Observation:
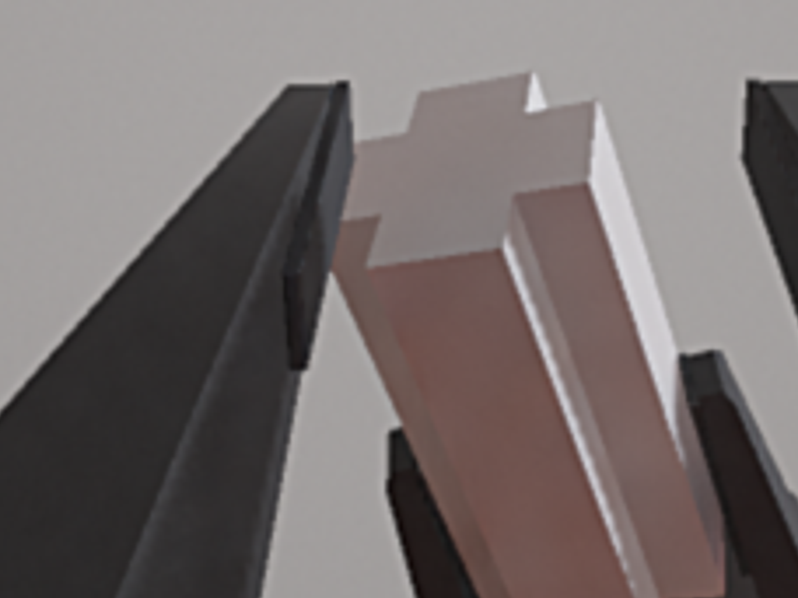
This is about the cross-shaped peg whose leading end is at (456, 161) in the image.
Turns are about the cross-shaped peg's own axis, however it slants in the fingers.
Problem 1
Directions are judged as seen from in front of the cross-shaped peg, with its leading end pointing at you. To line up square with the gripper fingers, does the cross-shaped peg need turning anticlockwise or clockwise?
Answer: anticlockwise
